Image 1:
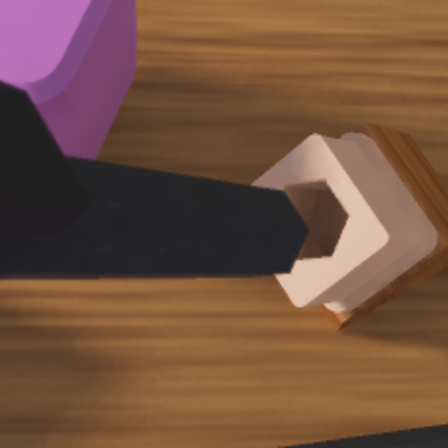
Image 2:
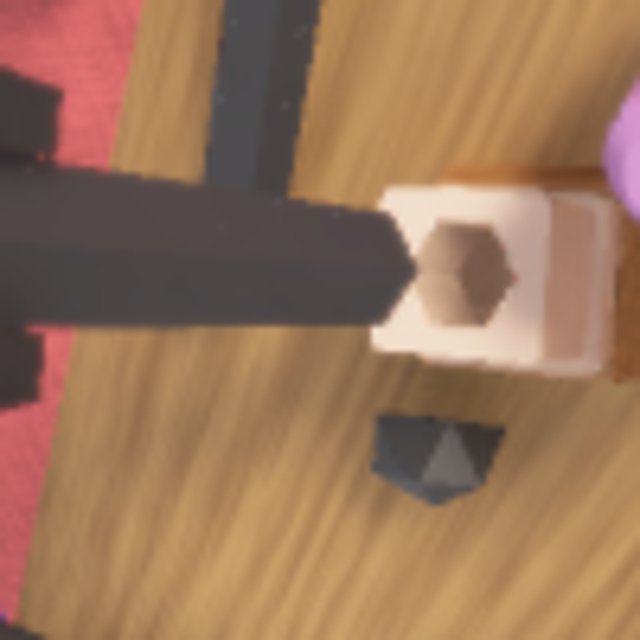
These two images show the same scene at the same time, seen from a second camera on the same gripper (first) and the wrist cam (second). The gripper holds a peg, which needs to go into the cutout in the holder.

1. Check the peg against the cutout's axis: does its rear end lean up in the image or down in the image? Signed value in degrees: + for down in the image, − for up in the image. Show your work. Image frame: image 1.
Leading end at [267, 234]
50 mm back along its center line: [97, 222]
If it were straight, that would be at [99, 232]
The difference has a component of 10.2 px up in the image
At about 7.98 px/mm, that's 10.2 / 7.98 = 1.3 mm
Its rear end leans asin(1.3 / 50) = 1° that way, so its leading end points down in the image
Answer: -1

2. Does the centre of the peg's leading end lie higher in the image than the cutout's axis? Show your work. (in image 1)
Leading end at [267, 234], cutout at [307, 220]
Gap along the axis ≈ 22.1 mm
Pushed straight in, it lands at [318, 235]
Its miss has a component of 14.1 px down in the image
Scale that way ≈ 5.41 px/mm
Offset = 14.1 / 5.41 = 2.6 mm
Answer: No

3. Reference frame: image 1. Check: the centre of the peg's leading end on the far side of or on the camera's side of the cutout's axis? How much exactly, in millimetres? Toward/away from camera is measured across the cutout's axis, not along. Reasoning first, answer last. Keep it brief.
Image 1: leading end at [267, 234], cutout at [307, 220]
Image 2: leading end at [363, 267], cutout at [459, 274]
Let g be the gap along the axis, d the offset away from image 1's camera, and s the offset downward in image 1
s ≈ 2.6 mm
In image 1 it looks 6.5 mm out along the axis: 0.39 g + 0.92 d - 0.01 s = 6.5
In image 2 it looks 11.8 mm out along the axis: 0.39 g - 0.54 d + 0.74 s = 11.8
Solving: g = 22.1 mm, d = -2.3 mm
Answer: Camera's side, 2.3 mm

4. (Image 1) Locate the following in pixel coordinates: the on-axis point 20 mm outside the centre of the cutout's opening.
[261, 218]

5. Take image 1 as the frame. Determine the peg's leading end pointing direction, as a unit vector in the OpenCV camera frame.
[0.41, 0.04, 0.91]

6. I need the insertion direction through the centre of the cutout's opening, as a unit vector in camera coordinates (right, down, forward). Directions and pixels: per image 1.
[0.41, 0.01, 0.91]

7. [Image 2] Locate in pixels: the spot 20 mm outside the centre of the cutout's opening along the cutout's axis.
[396, 268]

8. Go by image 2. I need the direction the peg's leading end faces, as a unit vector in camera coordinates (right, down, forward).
[0.41, 0.04, 0.91]

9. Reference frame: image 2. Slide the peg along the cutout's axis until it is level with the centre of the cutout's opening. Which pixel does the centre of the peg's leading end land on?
[435, 274]
